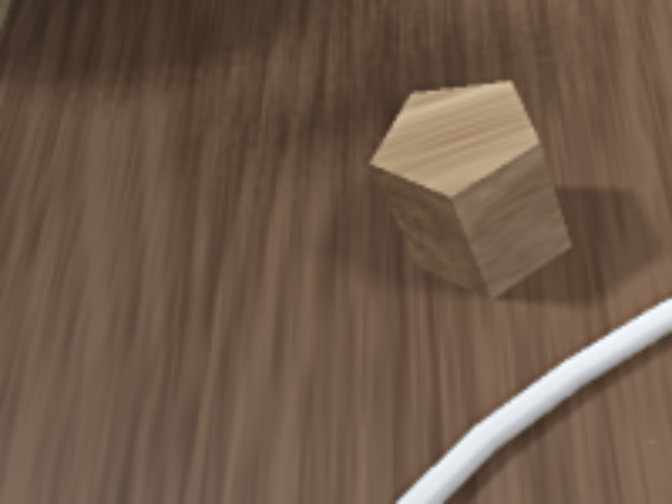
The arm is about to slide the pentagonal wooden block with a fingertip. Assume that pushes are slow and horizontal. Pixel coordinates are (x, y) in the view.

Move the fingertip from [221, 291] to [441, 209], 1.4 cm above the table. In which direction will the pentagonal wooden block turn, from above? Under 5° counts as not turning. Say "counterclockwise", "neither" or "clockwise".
neither
